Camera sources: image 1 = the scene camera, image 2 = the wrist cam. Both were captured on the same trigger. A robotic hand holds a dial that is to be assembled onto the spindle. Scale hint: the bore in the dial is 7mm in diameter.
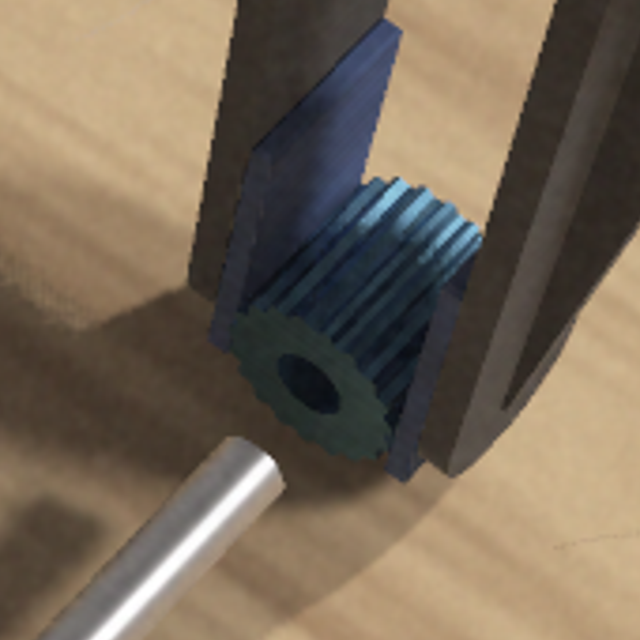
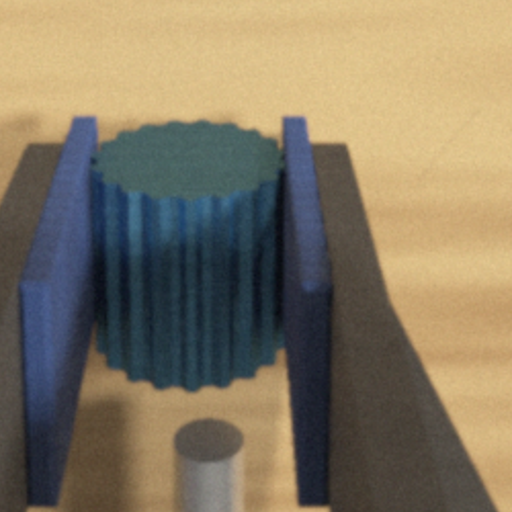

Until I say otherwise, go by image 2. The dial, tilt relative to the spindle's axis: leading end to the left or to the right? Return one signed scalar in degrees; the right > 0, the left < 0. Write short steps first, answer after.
Leading end at [190, 335]
10 mm back along its center line: [190, 237]
If it were straight, that would be at [190, 237]
The difference has a component of 0.0 px to the right
At about 10.97 px/mm, that's 0.0 / 10.97 = 0.0 mm
Its rear end leans asin(0.0 / 10) = 0° that way
Answer: 0

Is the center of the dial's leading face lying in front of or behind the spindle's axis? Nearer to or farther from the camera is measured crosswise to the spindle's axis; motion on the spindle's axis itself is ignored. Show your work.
Image 2: leading end at [190, 335], spindle at [208, 440]
Image 1: leading end at [308, 384], spindle at [252, 465]
Let g be the gap along the axis, d the offset away from image 2's camera, and s the offset to the right in image 2
s ≈ -1.6 mm
In image 2 it looks 8.9 mm out along the axis: 0.81 g + 0.58 d = 8.9
In image 1 it looks 8.5 mm out along the axis: 0.89 g - 0.44 d + 0.1 s = 8.5
Solving: g = 10.2 mm, d = 1.0 mm
Answer: behind

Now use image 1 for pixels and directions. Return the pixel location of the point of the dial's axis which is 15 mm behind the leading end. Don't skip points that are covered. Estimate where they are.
[412, 274]

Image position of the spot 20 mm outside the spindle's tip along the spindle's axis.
[392, 317]

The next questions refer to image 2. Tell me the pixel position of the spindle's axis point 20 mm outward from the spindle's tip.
[207, 245]

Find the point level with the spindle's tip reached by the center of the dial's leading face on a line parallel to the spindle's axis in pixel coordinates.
[191, 433]

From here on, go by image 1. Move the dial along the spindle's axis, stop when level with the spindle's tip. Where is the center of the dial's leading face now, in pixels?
[236, 460]
